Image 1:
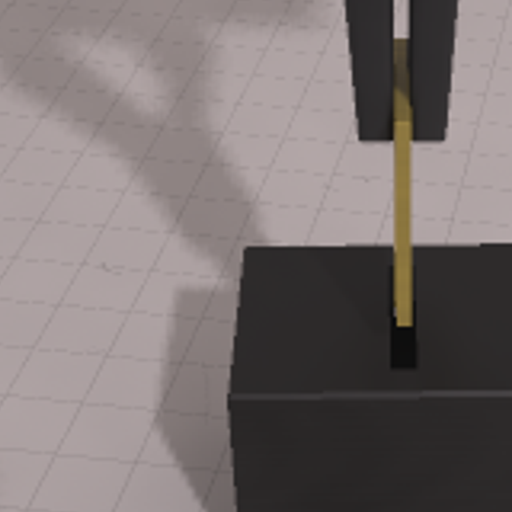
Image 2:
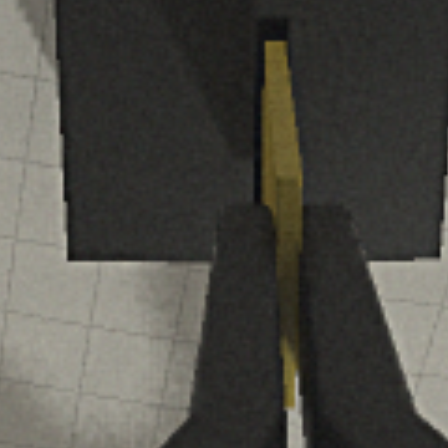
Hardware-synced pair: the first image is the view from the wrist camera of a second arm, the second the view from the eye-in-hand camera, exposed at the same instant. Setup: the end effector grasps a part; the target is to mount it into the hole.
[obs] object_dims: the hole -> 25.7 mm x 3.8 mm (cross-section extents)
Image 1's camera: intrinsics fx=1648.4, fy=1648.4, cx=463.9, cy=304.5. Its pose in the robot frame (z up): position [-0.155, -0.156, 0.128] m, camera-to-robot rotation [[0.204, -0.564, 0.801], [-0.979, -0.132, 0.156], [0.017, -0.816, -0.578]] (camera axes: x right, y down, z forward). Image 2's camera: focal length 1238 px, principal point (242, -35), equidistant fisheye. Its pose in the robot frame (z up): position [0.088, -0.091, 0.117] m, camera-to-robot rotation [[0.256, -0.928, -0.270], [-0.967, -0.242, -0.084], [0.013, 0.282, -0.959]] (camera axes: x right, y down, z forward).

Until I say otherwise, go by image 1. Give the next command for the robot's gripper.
It's lined up and straight, so slide it straight in.
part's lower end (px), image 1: (402, 277)
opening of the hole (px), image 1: (402, 315)
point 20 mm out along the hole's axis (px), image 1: (402, 198)
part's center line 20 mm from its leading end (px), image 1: (401, 156)
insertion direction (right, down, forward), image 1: [-0.02, 0.82, 0.58]
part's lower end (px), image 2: (272, 143)
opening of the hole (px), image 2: (271, 124)
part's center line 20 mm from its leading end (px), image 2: (280, 232)
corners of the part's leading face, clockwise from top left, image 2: (264, 40), (284, 40), (280, 239), (262, 239)
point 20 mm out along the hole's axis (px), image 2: (277, 205)
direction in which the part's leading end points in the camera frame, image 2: [-0.01, -0.28, 0.96]
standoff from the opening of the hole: 6.3 mm
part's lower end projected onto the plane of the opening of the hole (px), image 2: (271, 120)
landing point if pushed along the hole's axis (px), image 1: (402, 313)
